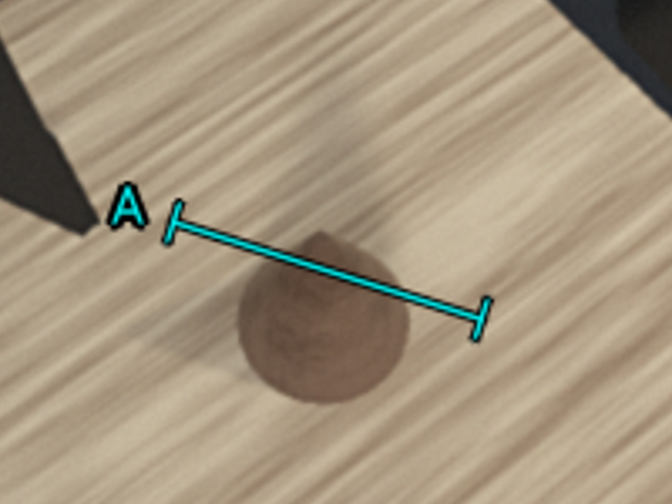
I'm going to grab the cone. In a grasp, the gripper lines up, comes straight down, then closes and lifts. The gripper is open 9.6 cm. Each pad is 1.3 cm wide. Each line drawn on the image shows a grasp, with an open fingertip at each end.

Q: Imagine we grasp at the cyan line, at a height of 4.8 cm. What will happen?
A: It's held firmly, and lifts cleanly.
